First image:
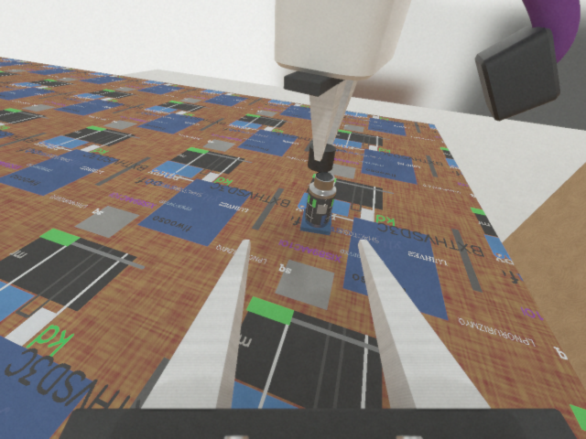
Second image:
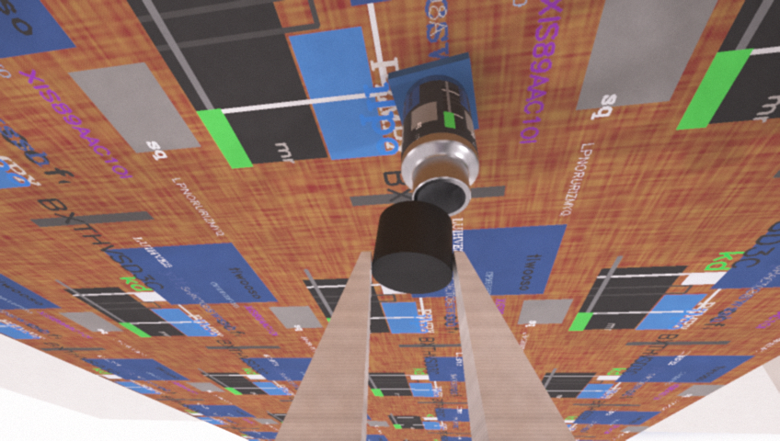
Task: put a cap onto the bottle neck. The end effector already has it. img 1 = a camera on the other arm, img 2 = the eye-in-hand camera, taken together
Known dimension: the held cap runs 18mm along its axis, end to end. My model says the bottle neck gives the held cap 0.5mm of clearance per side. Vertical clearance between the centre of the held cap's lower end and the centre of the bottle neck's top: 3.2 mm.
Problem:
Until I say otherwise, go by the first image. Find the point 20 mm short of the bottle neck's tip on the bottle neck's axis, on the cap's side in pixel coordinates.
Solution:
(329,154)
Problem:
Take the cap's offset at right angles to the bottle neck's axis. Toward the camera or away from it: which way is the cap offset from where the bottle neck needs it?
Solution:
Away
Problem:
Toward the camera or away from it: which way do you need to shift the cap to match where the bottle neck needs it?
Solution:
Toward
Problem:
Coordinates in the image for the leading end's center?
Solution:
(319,166)
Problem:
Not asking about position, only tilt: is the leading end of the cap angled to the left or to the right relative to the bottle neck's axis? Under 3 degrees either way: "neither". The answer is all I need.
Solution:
neither
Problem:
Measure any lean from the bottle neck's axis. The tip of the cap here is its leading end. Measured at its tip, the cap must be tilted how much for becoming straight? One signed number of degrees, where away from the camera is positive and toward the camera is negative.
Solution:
+4°
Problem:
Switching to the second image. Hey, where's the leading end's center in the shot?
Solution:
(415,224)
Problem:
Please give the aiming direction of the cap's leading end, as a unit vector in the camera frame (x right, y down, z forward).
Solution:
[0.11, -0.78, 0.62]
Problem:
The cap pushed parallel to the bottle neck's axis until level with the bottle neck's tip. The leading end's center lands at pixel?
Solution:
(415,216)
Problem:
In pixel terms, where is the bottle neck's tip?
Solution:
(441,199)
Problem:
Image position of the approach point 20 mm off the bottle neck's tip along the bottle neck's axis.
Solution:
(445,255)
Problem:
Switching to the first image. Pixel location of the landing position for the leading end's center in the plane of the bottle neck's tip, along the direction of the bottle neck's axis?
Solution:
(319,170)
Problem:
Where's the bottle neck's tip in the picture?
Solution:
(325,176)
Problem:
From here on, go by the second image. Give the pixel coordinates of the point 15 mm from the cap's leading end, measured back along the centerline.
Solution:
(411,266)
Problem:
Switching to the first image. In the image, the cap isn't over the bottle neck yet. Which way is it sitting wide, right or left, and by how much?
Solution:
Left, 6 mm
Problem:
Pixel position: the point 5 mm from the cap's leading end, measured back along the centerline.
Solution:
(320,161)
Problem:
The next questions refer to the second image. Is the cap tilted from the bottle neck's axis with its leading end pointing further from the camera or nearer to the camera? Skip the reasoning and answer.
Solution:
nearer
